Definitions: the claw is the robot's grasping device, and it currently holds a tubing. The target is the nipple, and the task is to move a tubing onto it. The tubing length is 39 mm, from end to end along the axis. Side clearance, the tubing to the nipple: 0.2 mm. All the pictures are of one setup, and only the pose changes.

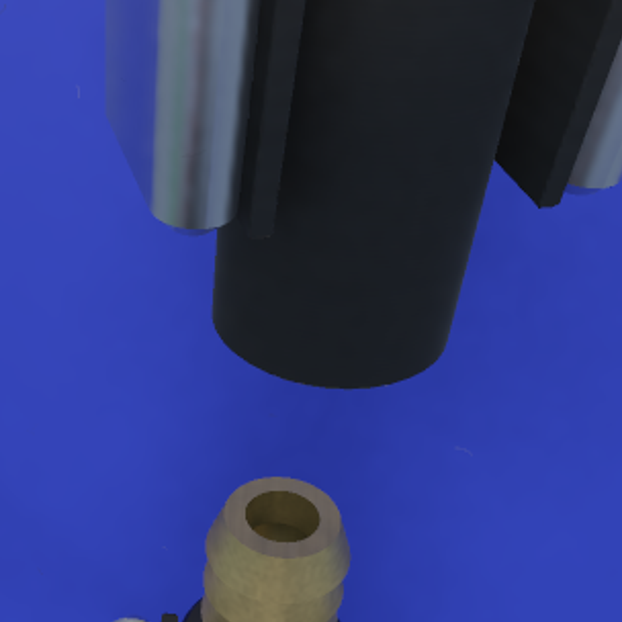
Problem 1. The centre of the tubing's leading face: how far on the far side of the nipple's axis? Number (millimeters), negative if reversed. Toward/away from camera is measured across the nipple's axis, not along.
-1.1
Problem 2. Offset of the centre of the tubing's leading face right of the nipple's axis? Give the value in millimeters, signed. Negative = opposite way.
+1.7
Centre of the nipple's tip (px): [282, 515]
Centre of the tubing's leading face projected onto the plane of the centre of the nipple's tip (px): [296, 525]
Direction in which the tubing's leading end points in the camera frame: [-0.03, 0.74, 0.68]

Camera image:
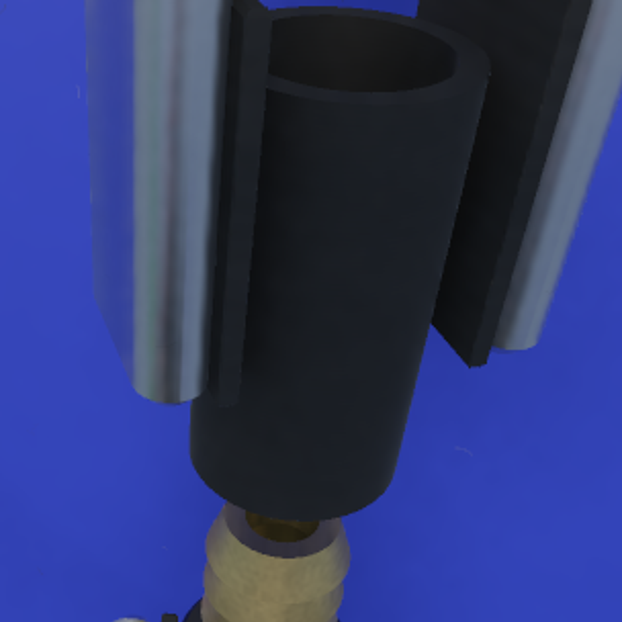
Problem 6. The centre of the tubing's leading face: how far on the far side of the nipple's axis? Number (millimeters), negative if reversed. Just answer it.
0.0
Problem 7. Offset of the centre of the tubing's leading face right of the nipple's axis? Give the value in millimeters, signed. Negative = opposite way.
0.0
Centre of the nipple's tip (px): [282, 515]
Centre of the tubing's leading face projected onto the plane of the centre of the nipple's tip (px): [282, 515]
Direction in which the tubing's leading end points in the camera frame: [-0.03, 0.74, 0.68]

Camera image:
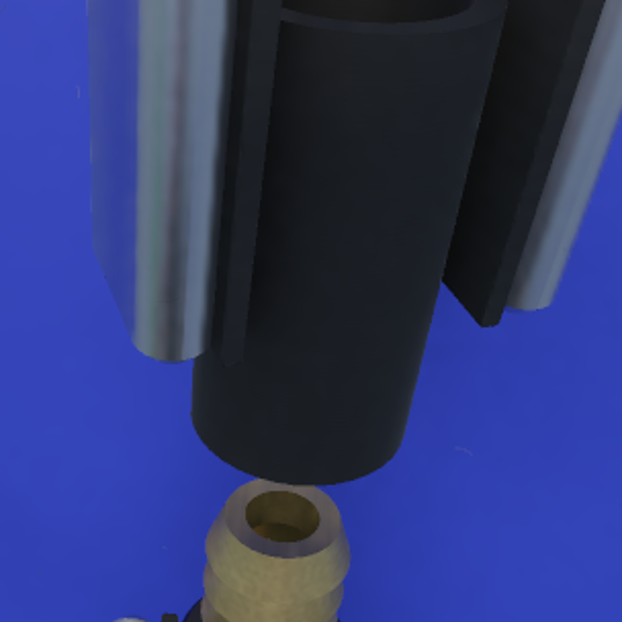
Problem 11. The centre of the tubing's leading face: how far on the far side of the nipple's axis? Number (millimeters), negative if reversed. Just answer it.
-0.1
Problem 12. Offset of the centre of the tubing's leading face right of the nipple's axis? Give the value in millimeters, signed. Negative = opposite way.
0.0
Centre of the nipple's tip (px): [282, 515]
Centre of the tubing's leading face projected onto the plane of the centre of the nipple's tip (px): [282, 516]
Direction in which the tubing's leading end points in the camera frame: [-0.04, 0.74, 0.68]

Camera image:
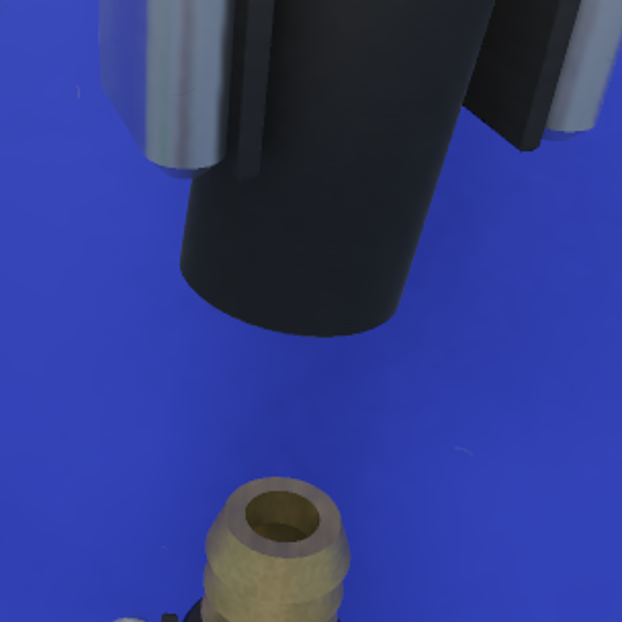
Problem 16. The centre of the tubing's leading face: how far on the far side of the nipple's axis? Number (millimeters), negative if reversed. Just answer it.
+5.2
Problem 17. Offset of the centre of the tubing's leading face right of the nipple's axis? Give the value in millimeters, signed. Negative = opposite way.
-2.4
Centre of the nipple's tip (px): [282, 515]
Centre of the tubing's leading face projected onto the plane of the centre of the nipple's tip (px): [264, 481]
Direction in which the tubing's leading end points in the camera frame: [-0.14, 0.76, 0.64]

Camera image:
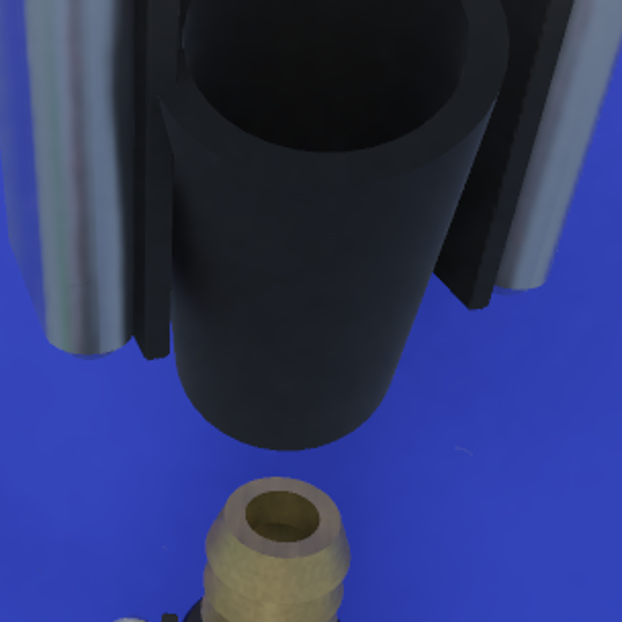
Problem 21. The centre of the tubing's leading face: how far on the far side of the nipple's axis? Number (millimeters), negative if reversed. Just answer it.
+1.6
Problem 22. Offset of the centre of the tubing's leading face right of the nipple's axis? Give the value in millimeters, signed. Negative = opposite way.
-2.0
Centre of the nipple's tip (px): [282, 515]
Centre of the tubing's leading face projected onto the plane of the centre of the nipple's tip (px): [265, 503]
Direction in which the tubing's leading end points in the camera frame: [0.04, 0.33, 0.94]

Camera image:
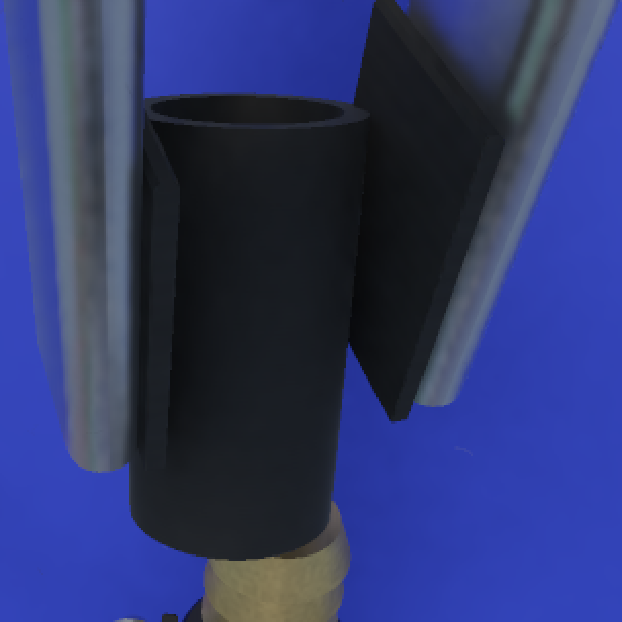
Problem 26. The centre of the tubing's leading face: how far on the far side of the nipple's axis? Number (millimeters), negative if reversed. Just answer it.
-2.4
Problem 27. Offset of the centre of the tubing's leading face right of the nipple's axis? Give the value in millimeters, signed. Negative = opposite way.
-5.6
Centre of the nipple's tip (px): [282, 515]
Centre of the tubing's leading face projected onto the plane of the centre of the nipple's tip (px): [228, 525]
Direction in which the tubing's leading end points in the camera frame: [-0.01, 0.88, 0.48]

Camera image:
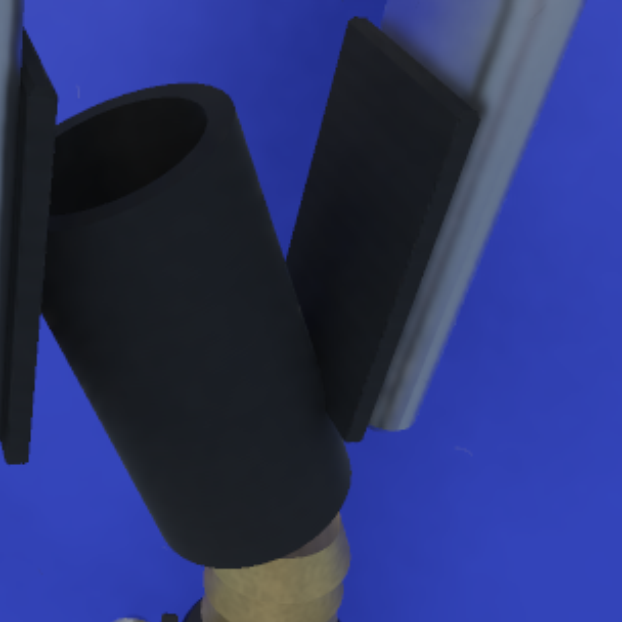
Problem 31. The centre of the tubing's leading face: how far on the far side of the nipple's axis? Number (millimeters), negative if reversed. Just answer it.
-1.3
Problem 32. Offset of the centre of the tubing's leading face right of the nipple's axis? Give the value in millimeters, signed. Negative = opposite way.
-3.4
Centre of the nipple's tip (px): [282, 515]
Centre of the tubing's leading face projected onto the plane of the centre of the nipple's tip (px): [249, 520]
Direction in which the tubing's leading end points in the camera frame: [0.34, 0.67, 0.66]

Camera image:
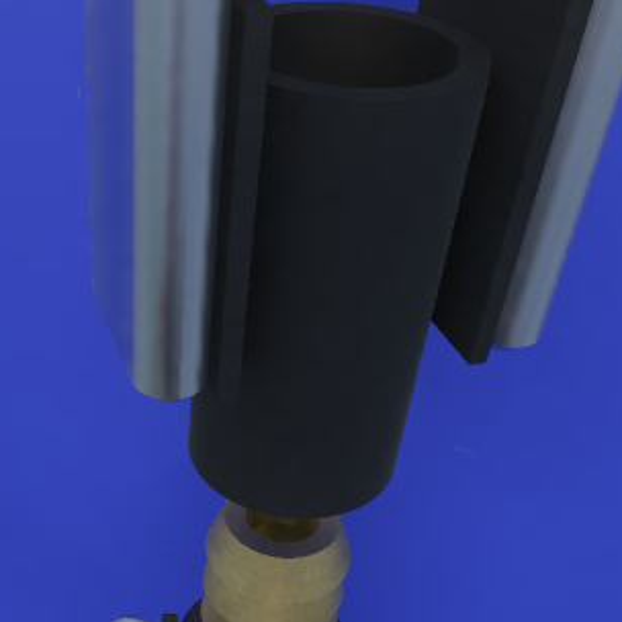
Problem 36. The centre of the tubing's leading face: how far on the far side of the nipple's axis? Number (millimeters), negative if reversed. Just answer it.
0.0
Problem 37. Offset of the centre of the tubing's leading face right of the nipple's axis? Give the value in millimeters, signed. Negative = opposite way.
-0.1
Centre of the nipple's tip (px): [282, 515]
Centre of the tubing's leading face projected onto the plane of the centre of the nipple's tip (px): [281, 515]
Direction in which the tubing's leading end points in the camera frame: [-0.04, 0.74, 0.68]
